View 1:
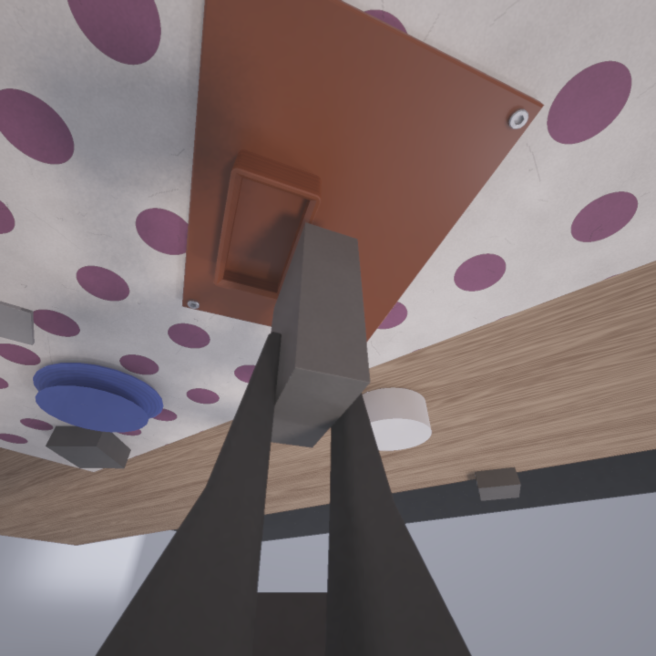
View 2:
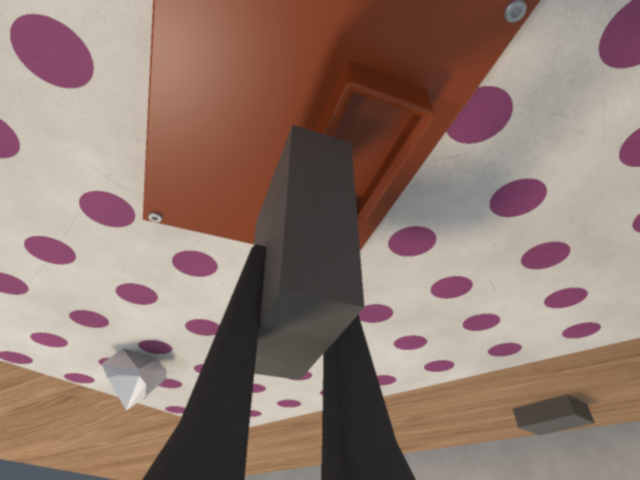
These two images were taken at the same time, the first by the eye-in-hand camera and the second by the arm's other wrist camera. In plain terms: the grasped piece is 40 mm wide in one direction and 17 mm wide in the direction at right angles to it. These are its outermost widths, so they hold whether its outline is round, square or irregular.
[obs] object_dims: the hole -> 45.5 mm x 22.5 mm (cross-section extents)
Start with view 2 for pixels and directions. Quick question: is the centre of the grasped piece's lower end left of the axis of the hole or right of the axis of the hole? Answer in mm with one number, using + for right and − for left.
-18.5
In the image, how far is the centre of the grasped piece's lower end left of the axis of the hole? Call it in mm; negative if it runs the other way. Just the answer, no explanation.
18.5
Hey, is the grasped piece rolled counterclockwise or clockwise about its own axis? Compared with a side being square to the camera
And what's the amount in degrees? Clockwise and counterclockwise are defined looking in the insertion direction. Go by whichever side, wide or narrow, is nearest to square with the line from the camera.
16° clockwise
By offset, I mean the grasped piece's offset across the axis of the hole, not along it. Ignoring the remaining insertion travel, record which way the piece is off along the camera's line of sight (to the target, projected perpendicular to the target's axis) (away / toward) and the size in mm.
Toward, 3.5 mm
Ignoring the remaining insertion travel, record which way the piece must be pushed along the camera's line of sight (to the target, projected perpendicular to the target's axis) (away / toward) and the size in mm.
Away, 3.5 mm
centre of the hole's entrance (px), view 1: (261, 246)
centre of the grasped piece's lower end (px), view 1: (311, 276)
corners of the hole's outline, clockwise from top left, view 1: (240, 180), (310, 203), (276, 296), (221, 282)
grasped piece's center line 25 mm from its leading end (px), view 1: (309, 332)
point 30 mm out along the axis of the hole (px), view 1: (249, 306)
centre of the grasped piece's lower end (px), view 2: (299, 185)
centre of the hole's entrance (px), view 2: (357, 165)
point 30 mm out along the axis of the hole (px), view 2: (363, 233)
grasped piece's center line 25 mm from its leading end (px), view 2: (296, 249)
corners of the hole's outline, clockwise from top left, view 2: (354, 95), (423, 119), (359, 217), (303, 202)
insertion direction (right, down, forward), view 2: [0.00, -0.77, 0.64]
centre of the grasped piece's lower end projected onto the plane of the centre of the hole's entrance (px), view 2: (300, 158)
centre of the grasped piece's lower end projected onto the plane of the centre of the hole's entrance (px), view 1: (312, 253)
